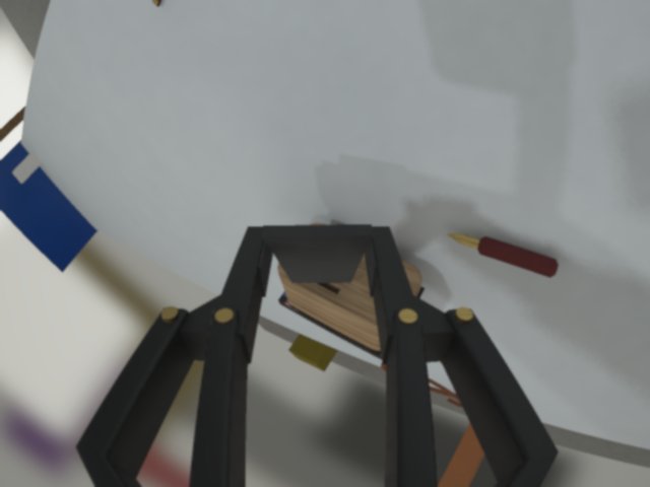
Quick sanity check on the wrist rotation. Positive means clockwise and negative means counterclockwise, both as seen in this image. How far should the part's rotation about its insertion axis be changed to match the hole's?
31°
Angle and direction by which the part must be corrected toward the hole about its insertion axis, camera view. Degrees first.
31° clockwise
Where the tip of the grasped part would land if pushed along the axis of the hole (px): (322, 282)
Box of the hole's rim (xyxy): [288, 262, 341, 294]
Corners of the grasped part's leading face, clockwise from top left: (292, 276), (350, 276), (351, 282), (292, 283)
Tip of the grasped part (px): (321, 279)
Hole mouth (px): (314, 278)
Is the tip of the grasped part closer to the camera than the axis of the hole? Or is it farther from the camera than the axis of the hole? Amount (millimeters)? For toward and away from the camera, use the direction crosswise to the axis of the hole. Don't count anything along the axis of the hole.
3.7 mm closer
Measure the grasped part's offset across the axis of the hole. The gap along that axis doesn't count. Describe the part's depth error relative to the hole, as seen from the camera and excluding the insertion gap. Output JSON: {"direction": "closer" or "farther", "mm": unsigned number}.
{"direction": "closer", "mm": 3.7}
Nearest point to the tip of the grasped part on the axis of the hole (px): (313, 275)
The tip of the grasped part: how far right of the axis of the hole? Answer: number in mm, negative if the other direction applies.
4.1
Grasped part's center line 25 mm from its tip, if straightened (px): (318, 257)
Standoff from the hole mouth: 3.3 mm
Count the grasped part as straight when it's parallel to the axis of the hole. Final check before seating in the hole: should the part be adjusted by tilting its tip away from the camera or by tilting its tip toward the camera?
It should be adjusted by tilting its tip 18° toward the camera.
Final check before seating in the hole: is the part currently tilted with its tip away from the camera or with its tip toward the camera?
It is tilted with its tip 18° away from the camera.
